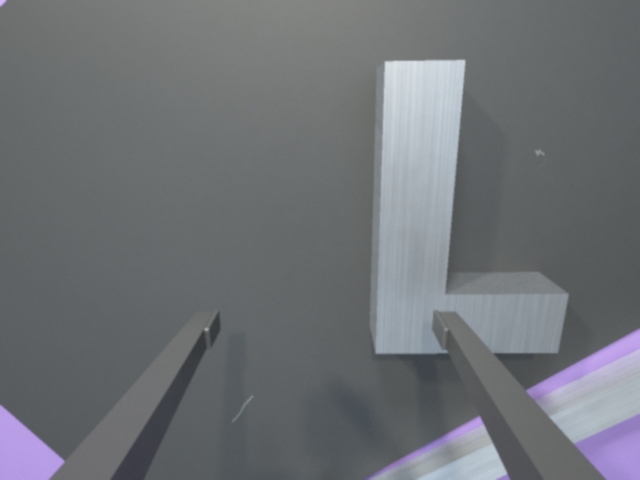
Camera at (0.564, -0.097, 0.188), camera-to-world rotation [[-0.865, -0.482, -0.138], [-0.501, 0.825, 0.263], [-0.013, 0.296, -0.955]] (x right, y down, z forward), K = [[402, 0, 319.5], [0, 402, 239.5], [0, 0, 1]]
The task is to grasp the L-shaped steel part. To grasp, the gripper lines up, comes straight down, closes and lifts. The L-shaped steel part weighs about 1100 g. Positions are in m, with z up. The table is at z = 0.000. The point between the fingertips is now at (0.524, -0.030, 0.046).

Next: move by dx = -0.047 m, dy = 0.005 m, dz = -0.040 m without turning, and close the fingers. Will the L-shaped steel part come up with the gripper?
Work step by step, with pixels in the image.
Open fingertips: (318, 332) and (483, 332)
Their height above the table: 0.006 m
Way in: a finger hits the L-shaped steel part at (502, 345).
Answer: No

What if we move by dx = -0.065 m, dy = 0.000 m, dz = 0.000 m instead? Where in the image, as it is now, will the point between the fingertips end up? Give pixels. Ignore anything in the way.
(460, 390)
